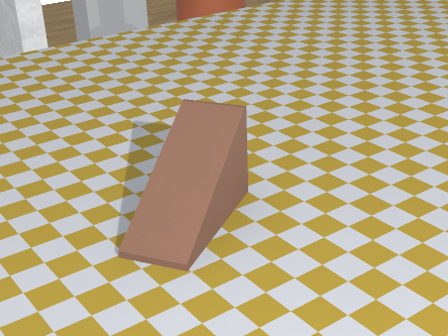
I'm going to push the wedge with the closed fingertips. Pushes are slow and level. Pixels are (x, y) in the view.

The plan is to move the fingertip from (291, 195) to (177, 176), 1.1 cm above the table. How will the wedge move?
It slides, and turns counterclockwise by about 55° (seen from above).
